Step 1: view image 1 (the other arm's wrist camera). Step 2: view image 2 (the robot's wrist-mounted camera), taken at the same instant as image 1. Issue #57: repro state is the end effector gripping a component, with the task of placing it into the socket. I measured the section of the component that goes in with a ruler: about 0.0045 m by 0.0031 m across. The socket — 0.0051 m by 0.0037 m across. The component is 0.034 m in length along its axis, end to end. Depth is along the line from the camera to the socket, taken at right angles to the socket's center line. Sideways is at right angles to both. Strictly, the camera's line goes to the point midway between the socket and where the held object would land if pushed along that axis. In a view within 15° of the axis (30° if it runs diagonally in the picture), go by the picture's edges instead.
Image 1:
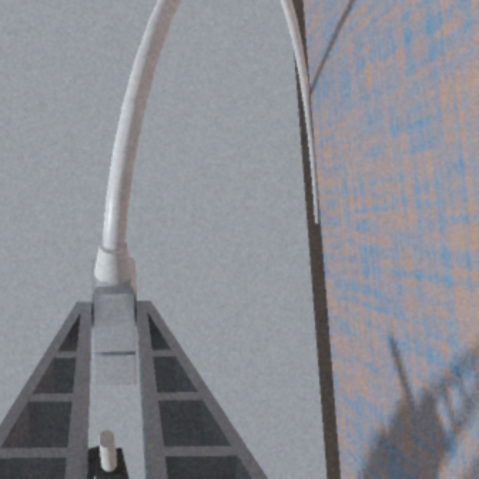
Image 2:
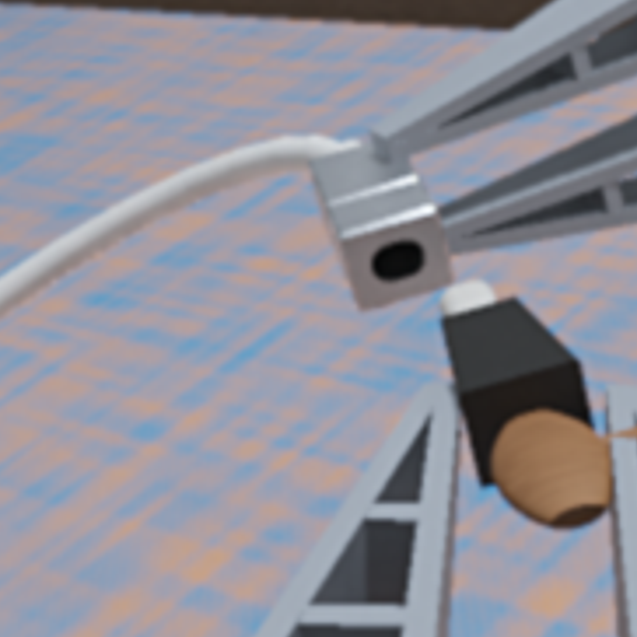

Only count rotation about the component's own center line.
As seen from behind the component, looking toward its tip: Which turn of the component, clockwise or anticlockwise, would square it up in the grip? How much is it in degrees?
Clockwise, 11.2°
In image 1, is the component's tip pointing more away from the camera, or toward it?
Toward
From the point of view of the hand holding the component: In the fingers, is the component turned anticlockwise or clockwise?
Anticlockwise
